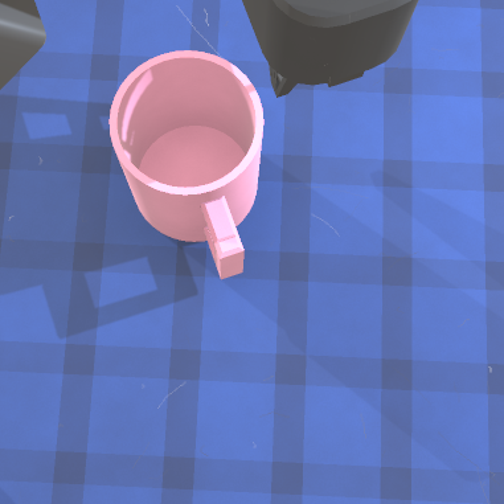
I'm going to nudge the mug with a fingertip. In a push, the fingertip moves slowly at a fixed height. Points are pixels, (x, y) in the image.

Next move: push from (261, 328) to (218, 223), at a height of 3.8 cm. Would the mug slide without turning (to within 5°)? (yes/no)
yes
